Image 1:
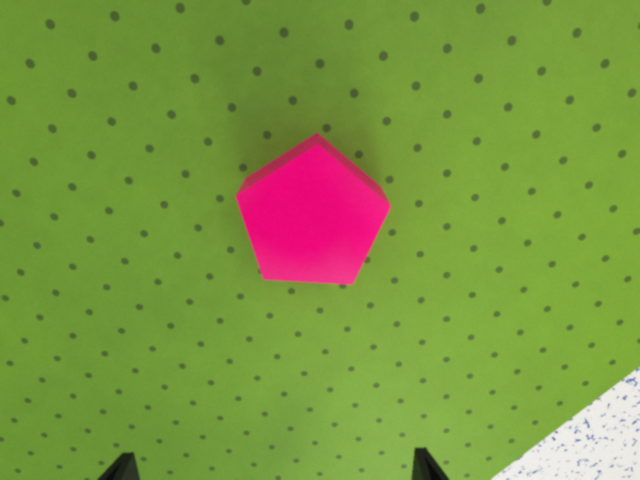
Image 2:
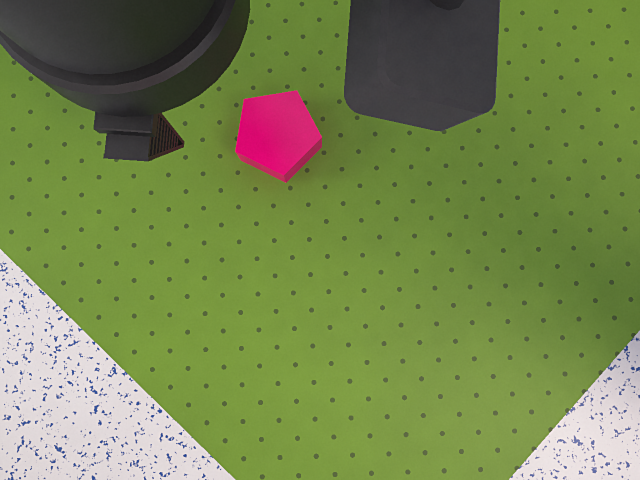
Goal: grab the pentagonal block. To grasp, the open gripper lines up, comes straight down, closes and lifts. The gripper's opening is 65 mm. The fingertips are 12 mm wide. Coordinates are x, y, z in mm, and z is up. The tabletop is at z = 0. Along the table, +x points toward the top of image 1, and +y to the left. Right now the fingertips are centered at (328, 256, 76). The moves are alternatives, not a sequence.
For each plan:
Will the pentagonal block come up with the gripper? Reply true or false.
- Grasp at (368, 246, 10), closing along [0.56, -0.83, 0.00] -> true
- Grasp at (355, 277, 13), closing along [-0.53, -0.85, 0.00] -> false
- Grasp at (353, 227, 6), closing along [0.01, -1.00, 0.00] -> false
